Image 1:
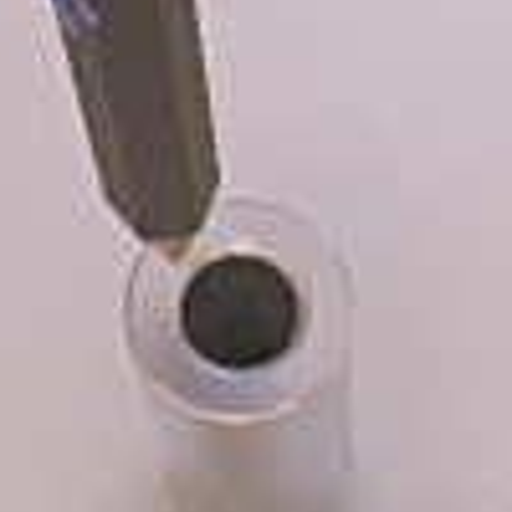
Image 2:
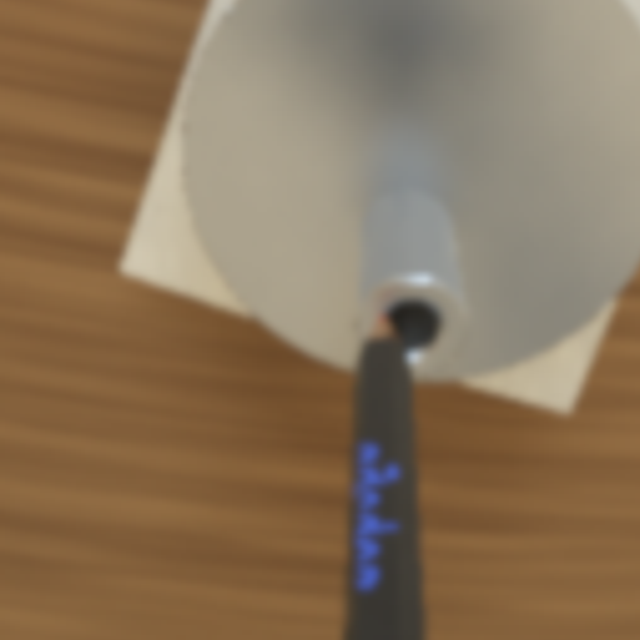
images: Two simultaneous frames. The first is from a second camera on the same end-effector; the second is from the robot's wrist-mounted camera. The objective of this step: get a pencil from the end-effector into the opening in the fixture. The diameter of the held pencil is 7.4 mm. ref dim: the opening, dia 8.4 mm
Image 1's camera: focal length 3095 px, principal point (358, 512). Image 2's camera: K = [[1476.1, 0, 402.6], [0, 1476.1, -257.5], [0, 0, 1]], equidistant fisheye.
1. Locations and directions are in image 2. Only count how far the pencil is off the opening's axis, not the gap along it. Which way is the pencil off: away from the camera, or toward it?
toward

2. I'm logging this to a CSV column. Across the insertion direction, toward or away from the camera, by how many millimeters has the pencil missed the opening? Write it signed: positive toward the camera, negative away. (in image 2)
2.8

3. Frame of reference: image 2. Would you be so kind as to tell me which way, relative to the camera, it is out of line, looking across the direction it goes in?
Toward the camera

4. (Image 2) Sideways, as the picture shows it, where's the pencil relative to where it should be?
Too far left
